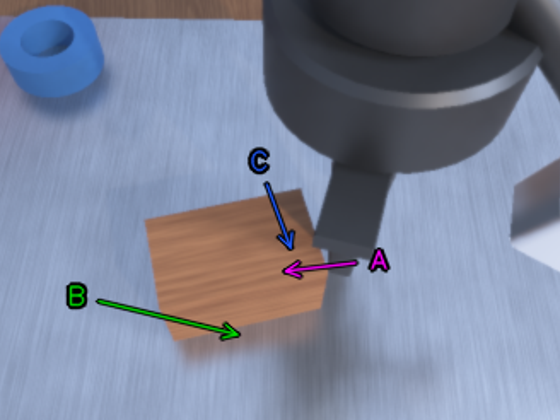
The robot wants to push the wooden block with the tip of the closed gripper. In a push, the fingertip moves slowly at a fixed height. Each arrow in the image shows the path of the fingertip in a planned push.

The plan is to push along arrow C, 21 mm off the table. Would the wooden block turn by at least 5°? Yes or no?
Yes
